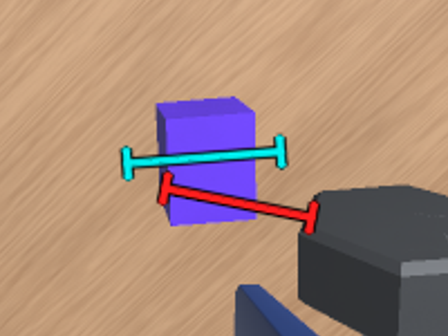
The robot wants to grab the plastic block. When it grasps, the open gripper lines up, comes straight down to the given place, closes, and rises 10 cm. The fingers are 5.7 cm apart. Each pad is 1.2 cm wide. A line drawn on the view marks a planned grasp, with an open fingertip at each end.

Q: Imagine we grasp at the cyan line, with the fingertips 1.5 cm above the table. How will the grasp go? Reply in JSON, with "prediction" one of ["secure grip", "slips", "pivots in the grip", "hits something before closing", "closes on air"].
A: {"prediction": "secure grip"}
